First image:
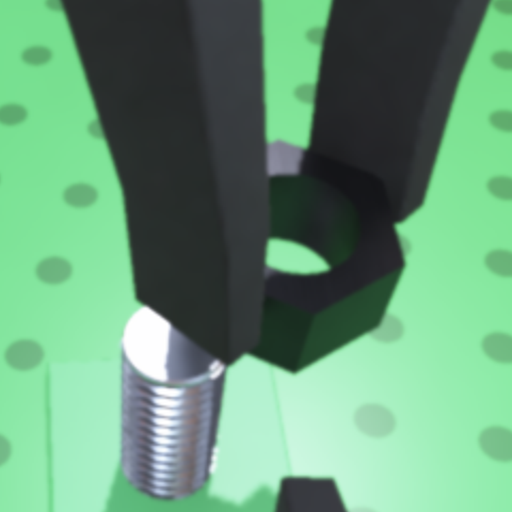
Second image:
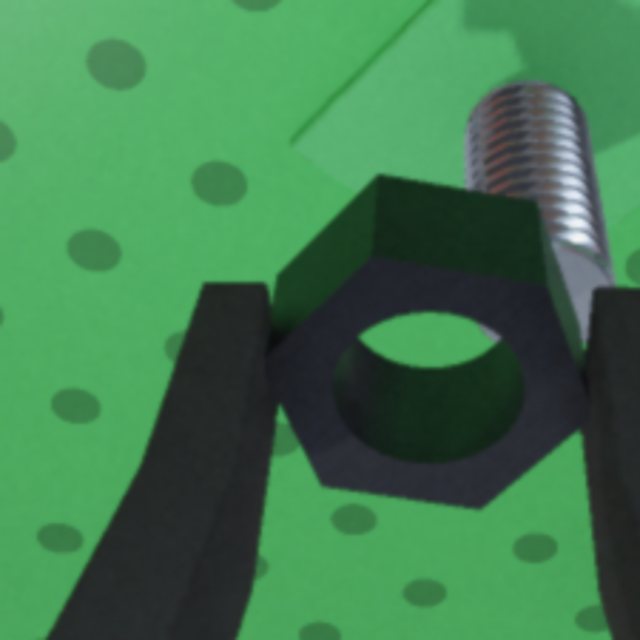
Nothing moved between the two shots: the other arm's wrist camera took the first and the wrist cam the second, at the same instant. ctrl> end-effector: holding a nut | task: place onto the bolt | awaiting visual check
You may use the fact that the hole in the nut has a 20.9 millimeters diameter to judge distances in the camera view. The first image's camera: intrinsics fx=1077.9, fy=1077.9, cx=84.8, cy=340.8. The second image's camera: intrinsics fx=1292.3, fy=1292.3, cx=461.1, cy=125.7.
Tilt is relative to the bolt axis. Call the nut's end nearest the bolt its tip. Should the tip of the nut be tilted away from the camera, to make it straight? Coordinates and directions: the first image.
No
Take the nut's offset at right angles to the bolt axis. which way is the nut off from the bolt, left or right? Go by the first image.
right
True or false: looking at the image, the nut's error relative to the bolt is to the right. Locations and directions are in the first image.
True
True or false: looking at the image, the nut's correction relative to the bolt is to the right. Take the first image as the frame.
False
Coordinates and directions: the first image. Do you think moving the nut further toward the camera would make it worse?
No
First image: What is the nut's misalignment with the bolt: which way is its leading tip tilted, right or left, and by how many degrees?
Left, 3 degrees
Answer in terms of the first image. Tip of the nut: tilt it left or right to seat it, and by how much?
Right by 3°
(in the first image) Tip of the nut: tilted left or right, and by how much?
Left by 3°
